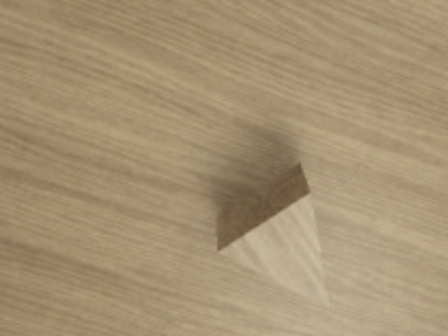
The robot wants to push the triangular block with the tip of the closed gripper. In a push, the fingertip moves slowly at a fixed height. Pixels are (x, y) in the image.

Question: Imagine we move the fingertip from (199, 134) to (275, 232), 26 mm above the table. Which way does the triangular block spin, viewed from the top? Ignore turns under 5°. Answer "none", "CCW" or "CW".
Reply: none
